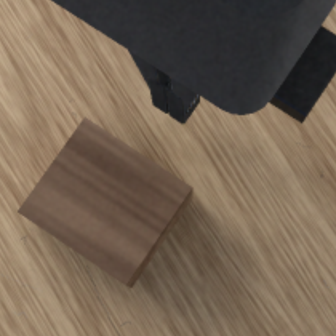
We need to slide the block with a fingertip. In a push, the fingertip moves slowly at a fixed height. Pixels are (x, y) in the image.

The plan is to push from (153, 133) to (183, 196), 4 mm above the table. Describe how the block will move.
It slides, and turns clockwise by about 15° (seen from above).
